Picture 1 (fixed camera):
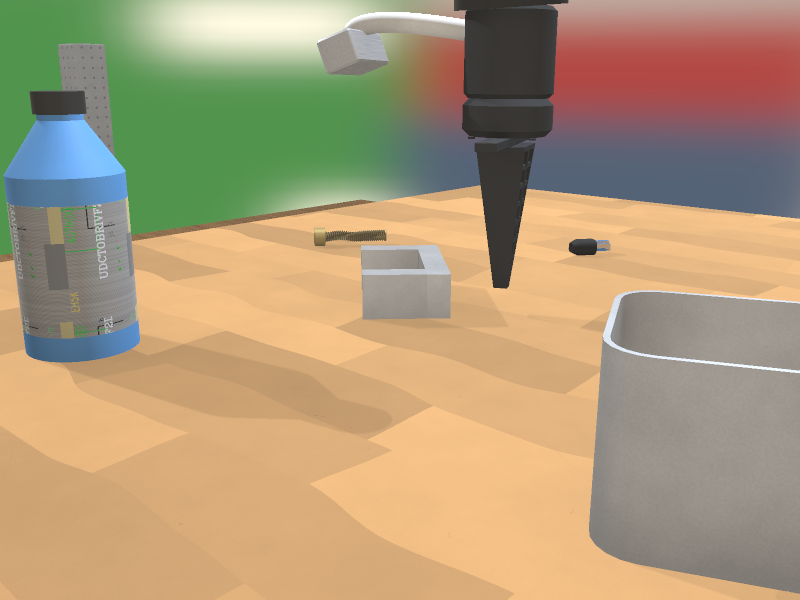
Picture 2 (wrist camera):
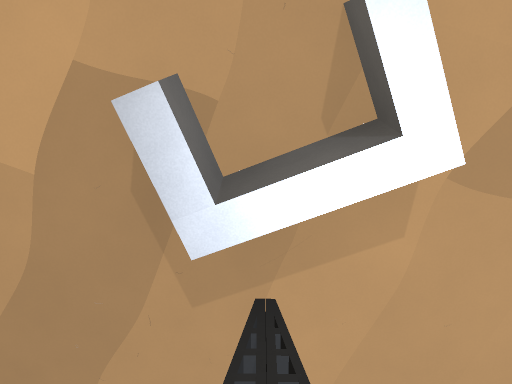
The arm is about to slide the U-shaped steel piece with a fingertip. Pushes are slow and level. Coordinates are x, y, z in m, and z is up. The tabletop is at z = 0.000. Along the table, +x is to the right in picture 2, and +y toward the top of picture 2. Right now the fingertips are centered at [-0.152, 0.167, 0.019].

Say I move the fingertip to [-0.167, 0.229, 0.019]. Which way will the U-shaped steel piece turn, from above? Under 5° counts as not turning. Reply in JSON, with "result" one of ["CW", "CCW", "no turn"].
{"result": "CW"}
